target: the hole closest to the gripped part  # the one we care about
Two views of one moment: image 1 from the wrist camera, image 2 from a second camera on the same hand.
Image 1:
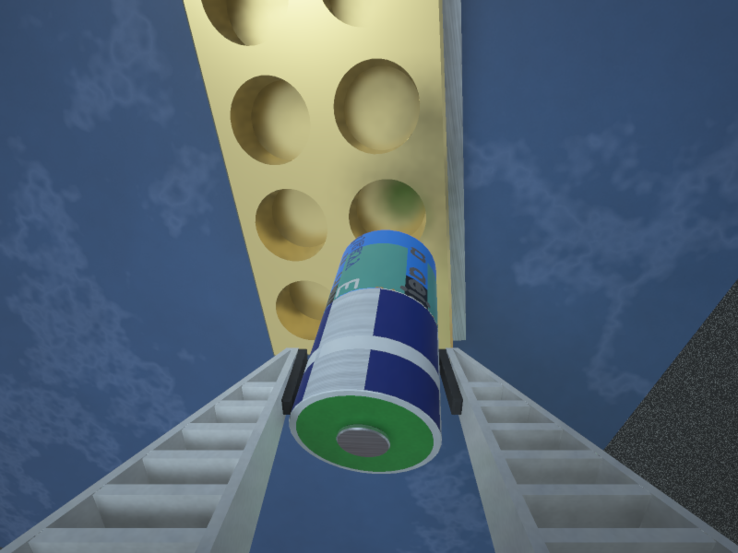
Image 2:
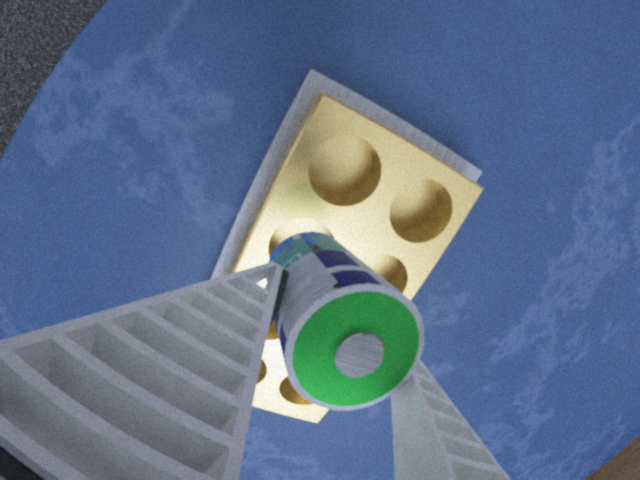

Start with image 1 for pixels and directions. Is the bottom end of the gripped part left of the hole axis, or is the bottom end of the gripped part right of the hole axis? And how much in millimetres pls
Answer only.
Right, 5.7 mm

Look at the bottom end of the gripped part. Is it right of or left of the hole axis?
Right

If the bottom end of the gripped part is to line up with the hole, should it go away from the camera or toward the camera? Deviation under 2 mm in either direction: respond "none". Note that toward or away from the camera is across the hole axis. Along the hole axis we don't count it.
Toward

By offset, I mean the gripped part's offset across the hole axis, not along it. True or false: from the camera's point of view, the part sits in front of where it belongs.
False

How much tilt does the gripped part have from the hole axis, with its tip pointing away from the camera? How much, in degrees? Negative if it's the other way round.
-13.3

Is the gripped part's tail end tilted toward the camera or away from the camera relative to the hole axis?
Away

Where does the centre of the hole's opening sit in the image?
(387, 218)

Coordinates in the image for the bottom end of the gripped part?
(387, 271)

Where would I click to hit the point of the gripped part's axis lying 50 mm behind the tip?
(369, 394)

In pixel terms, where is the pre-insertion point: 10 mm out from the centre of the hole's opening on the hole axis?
(384, 224)

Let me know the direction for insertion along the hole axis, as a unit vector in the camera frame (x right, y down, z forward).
[0.12, -0.40, 0.91]

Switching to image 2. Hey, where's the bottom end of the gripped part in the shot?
(309, 273)

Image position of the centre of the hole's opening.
(302, 250)

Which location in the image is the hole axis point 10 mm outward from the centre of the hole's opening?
(303, 259)

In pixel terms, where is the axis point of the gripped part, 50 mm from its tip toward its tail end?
(345, 332)

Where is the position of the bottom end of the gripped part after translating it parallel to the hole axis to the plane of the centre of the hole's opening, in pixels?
(304, 233)

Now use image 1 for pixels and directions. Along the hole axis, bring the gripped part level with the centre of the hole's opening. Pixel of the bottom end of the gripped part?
(395, 237)
